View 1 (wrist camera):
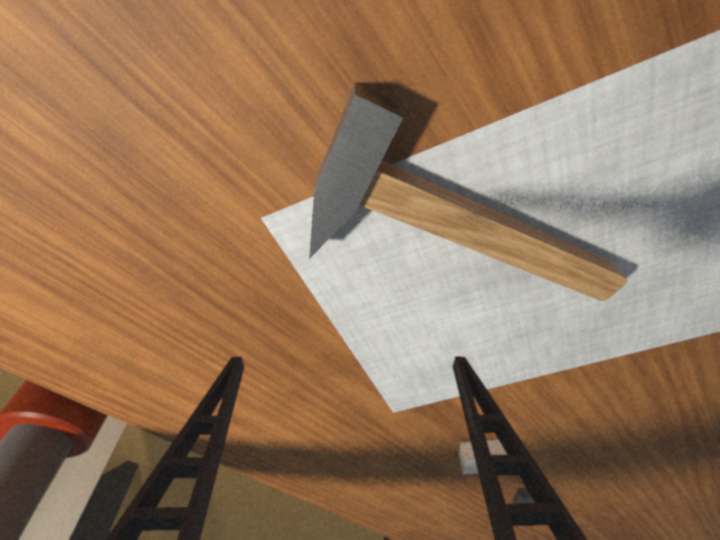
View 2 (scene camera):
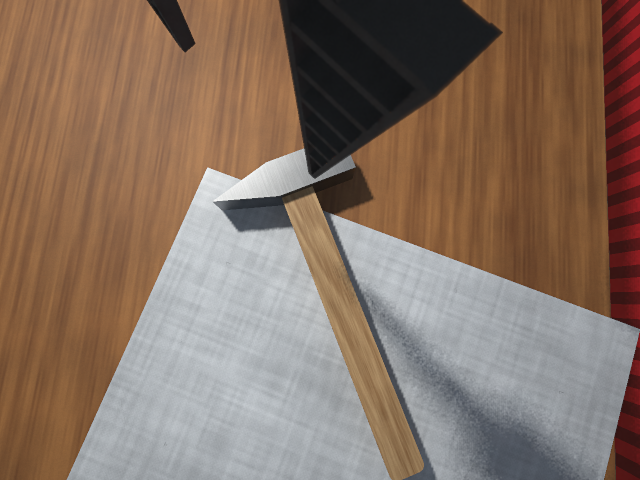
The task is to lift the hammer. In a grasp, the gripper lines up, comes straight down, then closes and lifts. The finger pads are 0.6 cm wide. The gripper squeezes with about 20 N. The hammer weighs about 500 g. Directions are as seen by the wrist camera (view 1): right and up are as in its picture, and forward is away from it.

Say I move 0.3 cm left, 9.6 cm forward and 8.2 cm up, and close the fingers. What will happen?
A finger hits the hammer on the way in.

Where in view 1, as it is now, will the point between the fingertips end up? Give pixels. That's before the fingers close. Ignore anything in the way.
(348, 186)

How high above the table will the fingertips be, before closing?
1.3 cm
